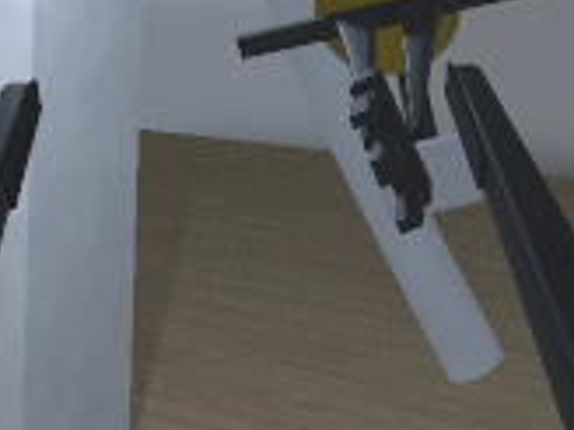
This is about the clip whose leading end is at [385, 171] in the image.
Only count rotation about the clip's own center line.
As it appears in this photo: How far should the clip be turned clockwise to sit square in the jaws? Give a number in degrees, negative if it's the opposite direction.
11
